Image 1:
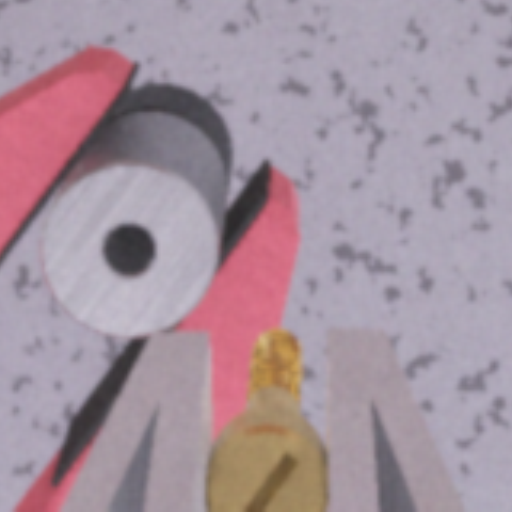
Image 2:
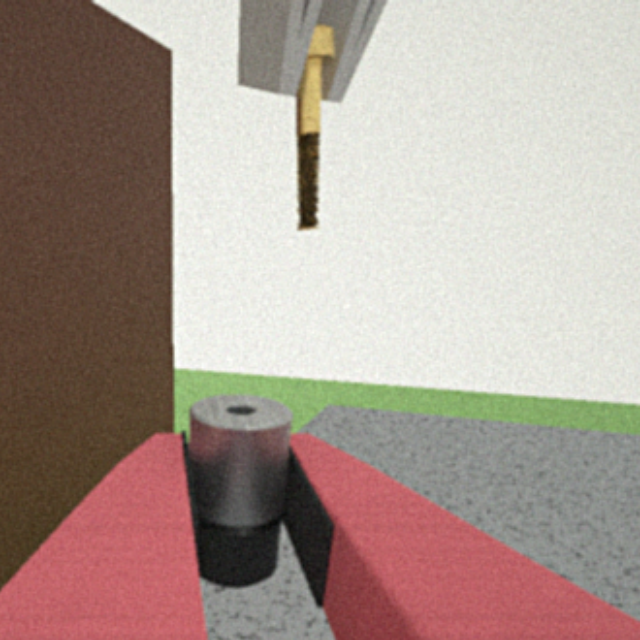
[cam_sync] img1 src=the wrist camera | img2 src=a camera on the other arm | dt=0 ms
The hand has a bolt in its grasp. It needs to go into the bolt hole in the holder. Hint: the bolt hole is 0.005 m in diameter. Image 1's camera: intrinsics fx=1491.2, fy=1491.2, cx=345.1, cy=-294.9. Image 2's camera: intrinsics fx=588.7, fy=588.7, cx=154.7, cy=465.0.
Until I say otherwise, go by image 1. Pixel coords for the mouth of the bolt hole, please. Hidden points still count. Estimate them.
[128, 250]
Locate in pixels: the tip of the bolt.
[277, 353]
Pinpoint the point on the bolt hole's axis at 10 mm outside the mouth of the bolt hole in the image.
[115, 291]
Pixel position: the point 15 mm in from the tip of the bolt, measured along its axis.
[272, 420]
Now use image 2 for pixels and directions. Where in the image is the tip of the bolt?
[307, 230]
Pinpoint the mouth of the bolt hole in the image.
[240, 409]
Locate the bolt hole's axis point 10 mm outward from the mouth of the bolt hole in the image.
[244, 350]
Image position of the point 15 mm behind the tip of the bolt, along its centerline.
[308, 127]
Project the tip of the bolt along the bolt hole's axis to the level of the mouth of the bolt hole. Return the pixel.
[291, 390]
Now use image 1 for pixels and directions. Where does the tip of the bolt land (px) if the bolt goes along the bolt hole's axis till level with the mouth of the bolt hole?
[283, 229]
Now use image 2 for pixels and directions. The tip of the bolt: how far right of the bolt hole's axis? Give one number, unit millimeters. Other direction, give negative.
+9
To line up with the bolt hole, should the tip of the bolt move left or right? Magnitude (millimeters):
9 mm left
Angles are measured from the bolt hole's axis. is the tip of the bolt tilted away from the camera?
no
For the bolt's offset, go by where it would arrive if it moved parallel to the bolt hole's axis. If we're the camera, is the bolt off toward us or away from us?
away from us
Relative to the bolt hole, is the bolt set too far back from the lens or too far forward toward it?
Too far back from the lens, 12 mm.
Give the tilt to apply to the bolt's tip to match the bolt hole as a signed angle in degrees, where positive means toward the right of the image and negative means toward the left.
-6°
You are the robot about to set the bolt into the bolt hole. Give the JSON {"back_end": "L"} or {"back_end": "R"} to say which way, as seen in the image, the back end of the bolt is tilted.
{"back_end": "L"}
